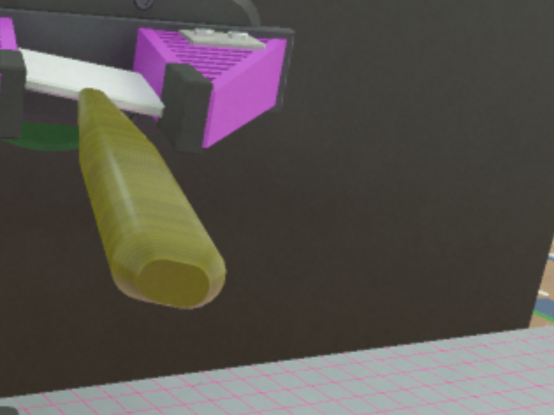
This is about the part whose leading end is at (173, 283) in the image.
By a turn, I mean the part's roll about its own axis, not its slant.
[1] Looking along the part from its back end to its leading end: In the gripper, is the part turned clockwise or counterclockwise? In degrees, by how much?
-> 7.0 deg counterclockwise

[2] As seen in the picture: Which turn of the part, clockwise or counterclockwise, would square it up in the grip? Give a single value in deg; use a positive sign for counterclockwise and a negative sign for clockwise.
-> 7.0

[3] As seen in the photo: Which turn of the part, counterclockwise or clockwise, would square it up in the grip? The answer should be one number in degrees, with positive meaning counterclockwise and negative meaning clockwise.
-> 7.0
